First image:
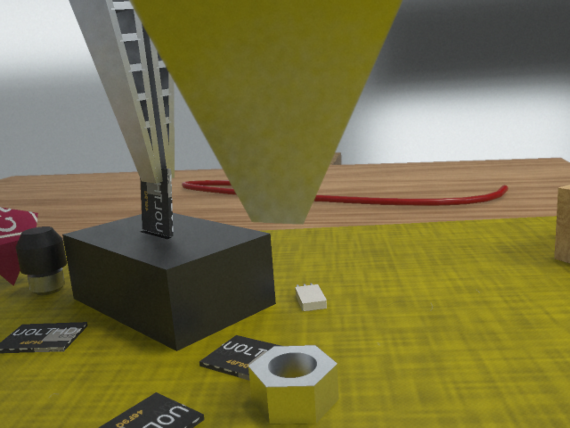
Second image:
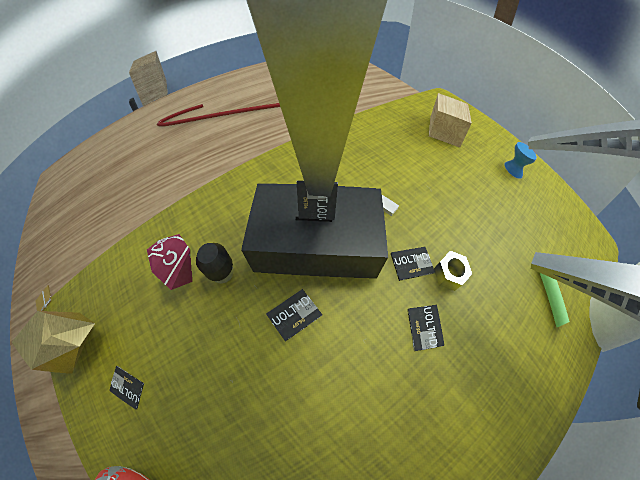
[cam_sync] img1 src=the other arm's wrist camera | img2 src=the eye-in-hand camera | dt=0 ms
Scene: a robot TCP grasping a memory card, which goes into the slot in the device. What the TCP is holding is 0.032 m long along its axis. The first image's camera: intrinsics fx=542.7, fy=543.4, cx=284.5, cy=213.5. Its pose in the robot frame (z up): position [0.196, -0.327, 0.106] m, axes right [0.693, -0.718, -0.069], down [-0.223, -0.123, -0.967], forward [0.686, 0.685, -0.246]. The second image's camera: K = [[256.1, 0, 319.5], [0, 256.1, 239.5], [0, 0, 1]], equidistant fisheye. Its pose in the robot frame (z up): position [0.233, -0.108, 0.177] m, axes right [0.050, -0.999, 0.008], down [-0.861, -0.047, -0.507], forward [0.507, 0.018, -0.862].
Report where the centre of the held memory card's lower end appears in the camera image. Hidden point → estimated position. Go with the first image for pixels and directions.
(157, 232)
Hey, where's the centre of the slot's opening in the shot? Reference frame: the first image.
(155, 234)
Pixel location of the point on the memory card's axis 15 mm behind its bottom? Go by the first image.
(156, 202)
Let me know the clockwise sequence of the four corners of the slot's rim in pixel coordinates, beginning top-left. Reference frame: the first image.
(138, 231), (144, 230), (172, 237), (167, 239)
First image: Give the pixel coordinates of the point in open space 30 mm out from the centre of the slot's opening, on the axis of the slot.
(147, 174)
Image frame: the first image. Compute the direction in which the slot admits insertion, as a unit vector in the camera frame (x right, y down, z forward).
[0.07, 0.97, 0.25]
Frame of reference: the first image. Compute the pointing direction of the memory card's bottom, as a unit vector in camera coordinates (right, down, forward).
[0.00, 0.98, 0.18]
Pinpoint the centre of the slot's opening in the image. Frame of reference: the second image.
(313, 219)
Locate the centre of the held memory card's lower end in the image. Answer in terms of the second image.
(316, 218)
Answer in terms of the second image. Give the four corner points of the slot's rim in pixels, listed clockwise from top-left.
(295, 216), (332, 218), (332, 221), (295, 220)
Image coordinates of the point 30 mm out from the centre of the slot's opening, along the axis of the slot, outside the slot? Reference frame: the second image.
(313, 189)
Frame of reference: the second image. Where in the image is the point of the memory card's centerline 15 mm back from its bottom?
(316, 202)
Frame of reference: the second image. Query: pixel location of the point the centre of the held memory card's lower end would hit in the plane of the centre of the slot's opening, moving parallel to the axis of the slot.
(316, 219)
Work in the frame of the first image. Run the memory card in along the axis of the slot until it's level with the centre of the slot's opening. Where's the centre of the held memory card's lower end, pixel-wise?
(157, 235)
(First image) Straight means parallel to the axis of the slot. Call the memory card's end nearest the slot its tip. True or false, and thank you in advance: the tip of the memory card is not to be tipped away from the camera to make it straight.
False
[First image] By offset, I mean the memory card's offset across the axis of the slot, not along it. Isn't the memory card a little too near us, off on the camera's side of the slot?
Yes
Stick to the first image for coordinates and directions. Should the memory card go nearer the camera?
No
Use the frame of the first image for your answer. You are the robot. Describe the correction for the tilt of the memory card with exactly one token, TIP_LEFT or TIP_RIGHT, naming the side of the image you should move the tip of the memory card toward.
TIP_RIGHT
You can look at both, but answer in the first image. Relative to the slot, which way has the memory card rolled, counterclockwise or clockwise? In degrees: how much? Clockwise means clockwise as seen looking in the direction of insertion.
0 deg
